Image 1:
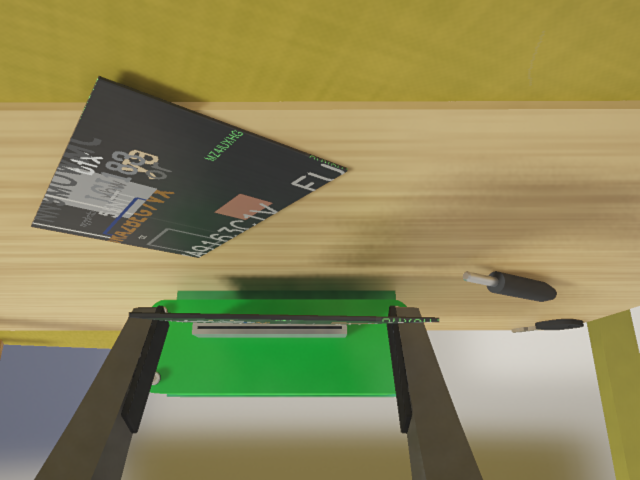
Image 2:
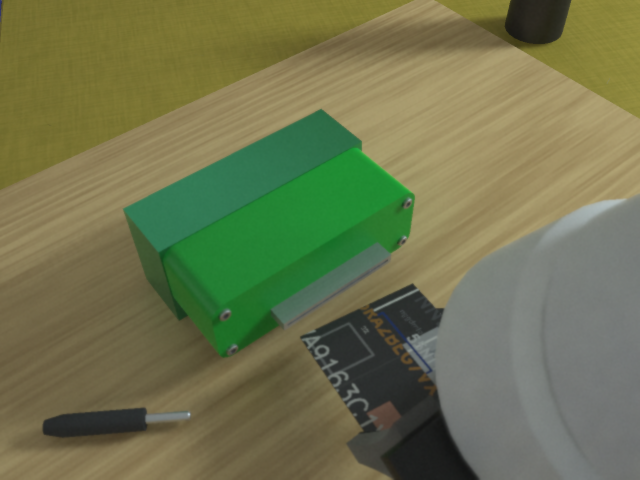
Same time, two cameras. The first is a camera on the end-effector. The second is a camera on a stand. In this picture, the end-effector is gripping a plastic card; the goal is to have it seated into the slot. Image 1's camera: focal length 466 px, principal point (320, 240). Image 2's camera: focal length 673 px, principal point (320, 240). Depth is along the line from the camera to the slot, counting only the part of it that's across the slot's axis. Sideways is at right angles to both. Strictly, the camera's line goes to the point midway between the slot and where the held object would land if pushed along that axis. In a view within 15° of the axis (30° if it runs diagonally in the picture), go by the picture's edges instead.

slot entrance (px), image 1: (269, 327)
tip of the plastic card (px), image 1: (266, 322)
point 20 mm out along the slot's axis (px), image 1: (263, 318)
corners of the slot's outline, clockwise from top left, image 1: (200, 325), (339, 325), (339, 329), (200, 329)
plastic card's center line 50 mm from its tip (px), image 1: (276, 320)
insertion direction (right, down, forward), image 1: [0.00, 0.33, 0.94]
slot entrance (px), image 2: (339, 291)
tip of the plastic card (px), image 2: (357, 309)
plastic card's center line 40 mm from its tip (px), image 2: (412, 377)
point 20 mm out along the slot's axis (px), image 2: (370, 322)
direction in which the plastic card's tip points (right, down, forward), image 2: [-0.47, -0.56, 0.68]
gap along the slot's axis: 11.8 mm
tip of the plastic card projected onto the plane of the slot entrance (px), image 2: (339, 291)
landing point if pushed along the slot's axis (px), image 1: (269, 327)
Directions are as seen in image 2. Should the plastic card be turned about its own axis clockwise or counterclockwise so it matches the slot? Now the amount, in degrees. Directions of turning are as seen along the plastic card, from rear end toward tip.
0°
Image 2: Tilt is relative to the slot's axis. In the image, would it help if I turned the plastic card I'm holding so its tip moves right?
No
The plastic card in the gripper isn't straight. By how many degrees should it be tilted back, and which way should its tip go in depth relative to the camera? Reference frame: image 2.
12°, tip toward the camera
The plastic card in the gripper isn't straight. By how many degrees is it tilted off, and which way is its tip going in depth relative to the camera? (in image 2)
12°, tip away from the camera
